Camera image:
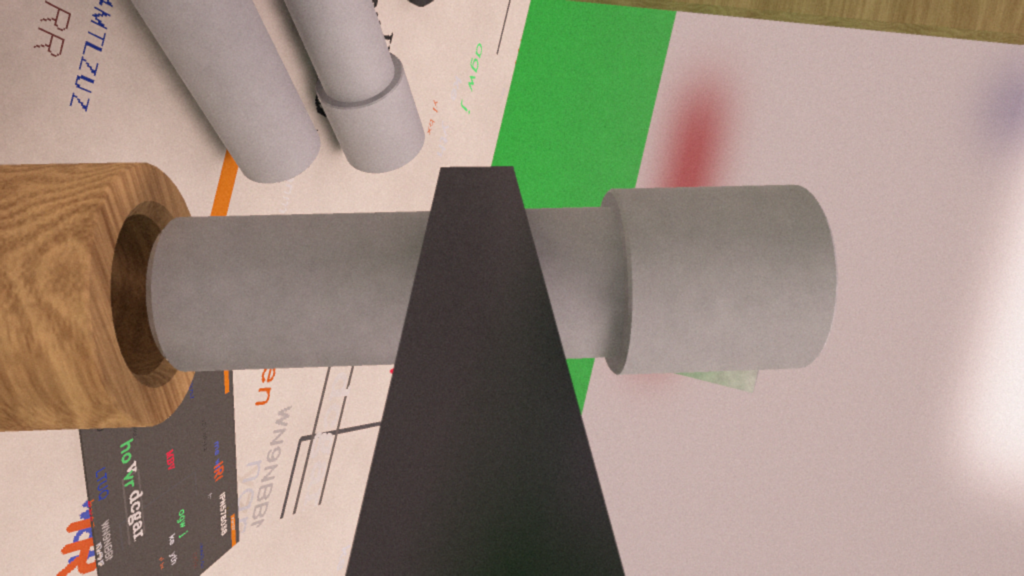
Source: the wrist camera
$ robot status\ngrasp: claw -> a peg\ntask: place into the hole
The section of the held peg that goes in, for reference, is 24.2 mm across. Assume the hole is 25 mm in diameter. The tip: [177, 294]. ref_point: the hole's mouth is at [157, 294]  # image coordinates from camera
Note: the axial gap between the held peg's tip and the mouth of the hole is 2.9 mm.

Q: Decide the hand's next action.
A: It's lined up and straight, so slide it straight in.
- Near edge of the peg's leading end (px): [145, 295]
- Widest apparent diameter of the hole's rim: 161 px
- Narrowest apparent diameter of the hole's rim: 71 px
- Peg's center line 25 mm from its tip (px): [338, 289]
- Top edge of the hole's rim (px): [154, 214]
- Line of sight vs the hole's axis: 67 degrees
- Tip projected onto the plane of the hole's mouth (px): [158, 295]
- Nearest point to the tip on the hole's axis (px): [176, 293]
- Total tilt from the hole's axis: 0 degrees
